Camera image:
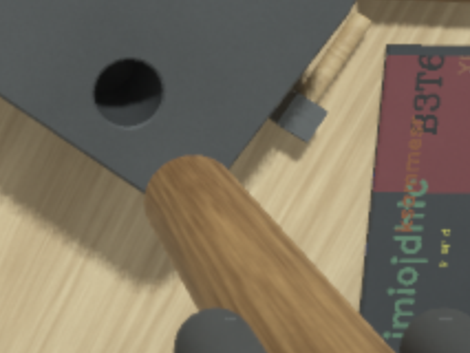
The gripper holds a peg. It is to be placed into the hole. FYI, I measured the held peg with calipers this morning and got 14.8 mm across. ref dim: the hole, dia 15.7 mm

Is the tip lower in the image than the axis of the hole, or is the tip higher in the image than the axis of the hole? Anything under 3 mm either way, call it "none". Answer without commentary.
none
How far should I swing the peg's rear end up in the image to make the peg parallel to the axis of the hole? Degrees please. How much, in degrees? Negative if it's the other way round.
0.0
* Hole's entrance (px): (128, 93)
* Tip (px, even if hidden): (188, 196)
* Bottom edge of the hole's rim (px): (127, 127)
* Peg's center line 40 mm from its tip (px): (268, 308)
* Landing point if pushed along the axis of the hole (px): (114, 93)
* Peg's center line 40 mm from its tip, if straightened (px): (268, 308)
